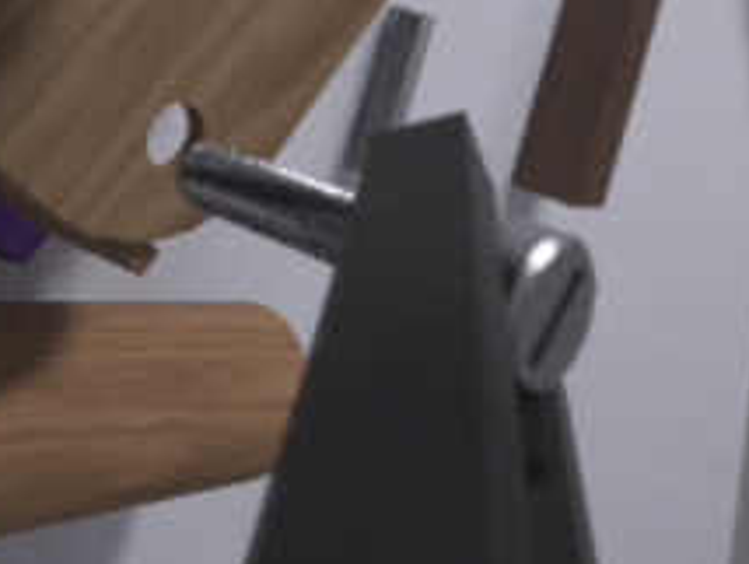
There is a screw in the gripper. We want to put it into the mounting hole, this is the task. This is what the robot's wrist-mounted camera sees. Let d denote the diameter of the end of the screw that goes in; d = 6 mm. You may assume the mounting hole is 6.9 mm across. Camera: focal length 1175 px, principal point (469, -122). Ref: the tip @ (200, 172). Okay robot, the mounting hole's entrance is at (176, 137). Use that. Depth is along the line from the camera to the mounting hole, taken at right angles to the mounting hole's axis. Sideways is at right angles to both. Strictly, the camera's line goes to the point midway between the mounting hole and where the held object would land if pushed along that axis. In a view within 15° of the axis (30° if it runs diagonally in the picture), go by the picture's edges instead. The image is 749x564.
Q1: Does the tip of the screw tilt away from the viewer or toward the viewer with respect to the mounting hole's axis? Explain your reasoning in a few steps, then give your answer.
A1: If it were straight, the screw would be seen about 41° from end-on
It's seen about 43° from end-on
Its back end leans 43 - 41 = 2° away from the viewer, so its tip points toward the viewer
=> toward

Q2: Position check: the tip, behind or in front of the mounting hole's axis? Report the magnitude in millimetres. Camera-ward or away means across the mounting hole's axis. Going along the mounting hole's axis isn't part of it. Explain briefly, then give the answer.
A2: Tip at (200, 172), mounting hole at (176, 137)
Gap along the axis ≈ 10.8 mm
Pushed straight in, it lands at (132, 148)
Its miss has a component of 35.9 px toward the viewer
Scale that way ≈ 7.98 px/mm
Offset = 35.9 / 7.98 = 4.5 mm
=> in front, 4.5 mm
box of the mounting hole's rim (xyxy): [147, 102, 203, 171]
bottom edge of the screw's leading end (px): (188, 203)
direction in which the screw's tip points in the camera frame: [-0.78, -0.10, 0.62]
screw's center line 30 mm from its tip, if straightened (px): (445, 260)
